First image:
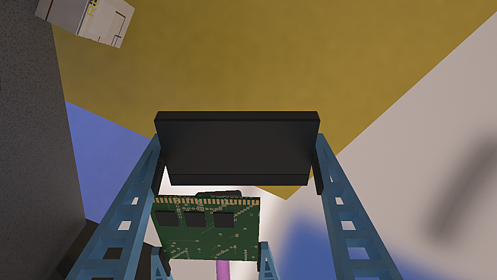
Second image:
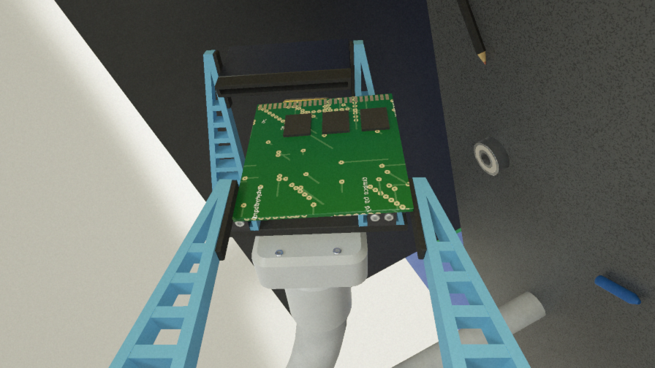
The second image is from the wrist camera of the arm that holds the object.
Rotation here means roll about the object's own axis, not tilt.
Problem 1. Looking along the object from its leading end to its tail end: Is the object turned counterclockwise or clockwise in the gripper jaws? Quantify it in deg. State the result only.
clockwise, 5°
